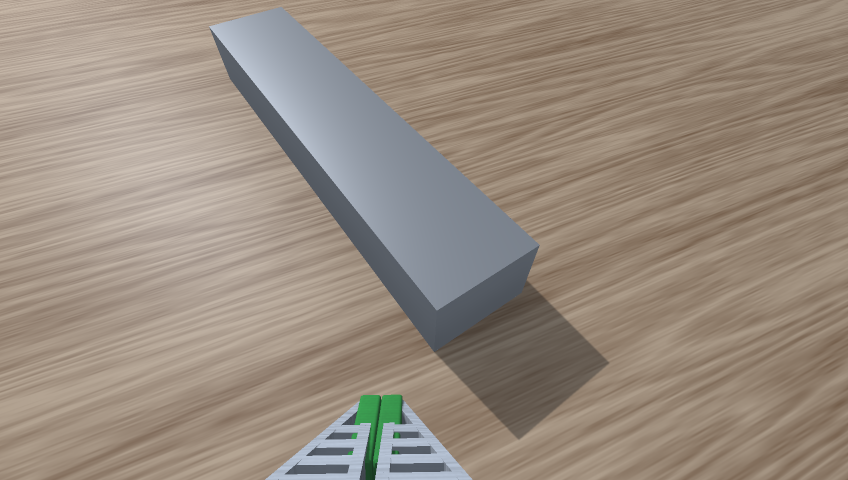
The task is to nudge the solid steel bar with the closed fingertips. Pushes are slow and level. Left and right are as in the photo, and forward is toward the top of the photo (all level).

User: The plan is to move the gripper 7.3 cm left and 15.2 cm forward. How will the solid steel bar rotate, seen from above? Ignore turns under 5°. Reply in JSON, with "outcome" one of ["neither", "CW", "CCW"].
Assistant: {"outcome": "neither"}

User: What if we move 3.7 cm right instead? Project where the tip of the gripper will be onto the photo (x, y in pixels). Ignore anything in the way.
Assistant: [521, 418]

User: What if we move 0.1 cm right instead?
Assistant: [384, 418]

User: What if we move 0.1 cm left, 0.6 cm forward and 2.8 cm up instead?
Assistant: [369, 357]
